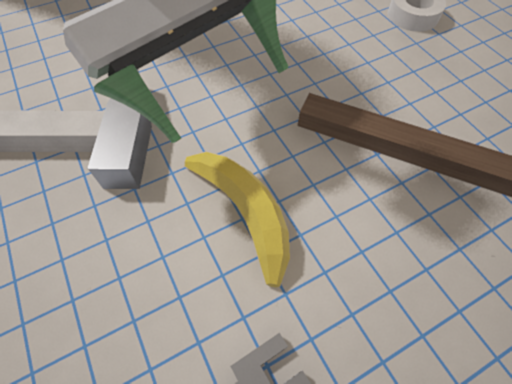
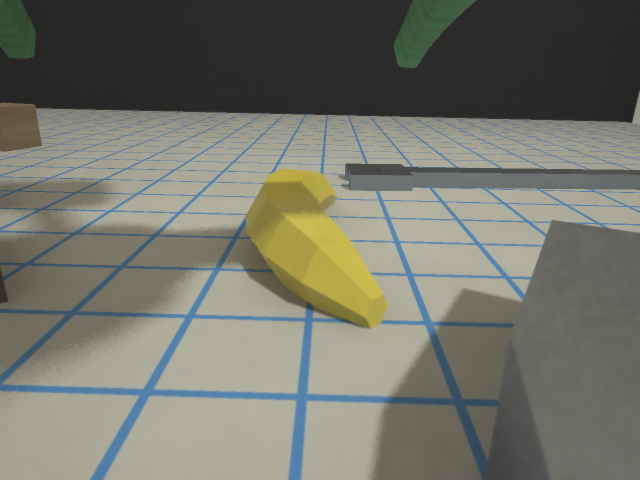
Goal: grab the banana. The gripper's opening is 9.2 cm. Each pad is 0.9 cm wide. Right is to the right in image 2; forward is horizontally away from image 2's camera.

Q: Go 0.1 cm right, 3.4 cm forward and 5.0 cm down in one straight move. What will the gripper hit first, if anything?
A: Nothing
